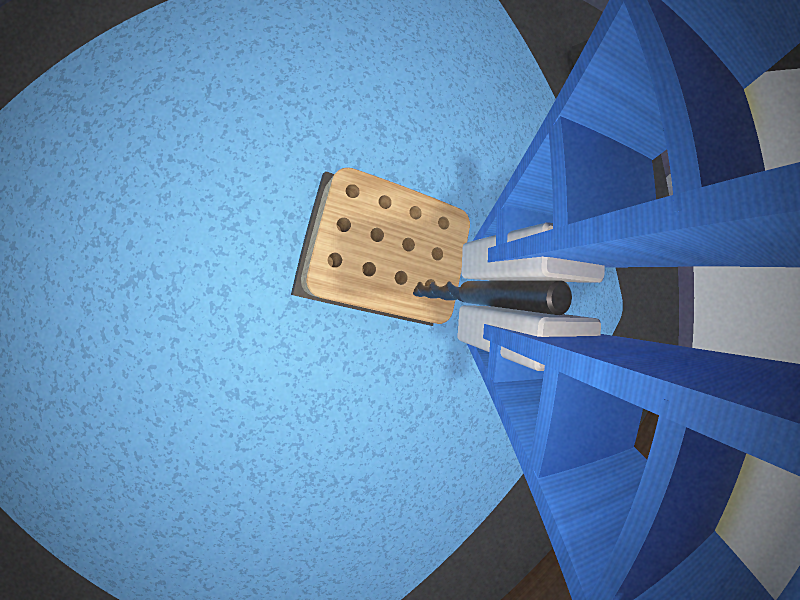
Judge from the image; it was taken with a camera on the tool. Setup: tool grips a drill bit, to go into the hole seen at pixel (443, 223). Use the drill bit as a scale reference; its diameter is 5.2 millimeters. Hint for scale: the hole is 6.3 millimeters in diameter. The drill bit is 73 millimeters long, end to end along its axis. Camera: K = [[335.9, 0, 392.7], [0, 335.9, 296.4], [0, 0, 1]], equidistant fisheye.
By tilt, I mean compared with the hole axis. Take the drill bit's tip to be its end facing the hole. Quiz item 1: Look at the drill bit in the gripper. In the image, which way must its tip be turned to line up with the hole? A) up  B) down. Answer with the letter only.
A
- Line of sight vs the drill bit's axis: 17.1 degrees
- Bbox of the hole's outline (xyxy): [438, 216, 449, 229]
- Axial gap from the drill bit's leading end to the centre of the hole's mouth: 34 mm
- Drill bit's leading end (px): x=417, y=289
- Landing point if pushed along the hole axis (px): x=382, y=287
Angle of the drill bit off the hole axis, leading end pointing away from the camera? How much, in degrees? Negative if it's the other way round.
9.6
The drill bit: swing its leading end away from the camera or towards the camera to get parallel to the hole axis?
Towards
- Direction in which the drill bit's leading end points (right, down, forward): [-0.22, -0.04, 0.97]
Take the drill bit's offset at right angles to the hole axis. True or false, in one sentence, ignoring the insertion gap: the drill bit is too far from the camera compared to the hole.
False, it is not too far from the camera.
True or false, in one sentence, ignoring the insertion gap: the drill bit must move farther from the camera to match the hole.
True, it must move farther from the camera.
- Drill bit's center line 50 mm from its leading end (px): x=489, y=293
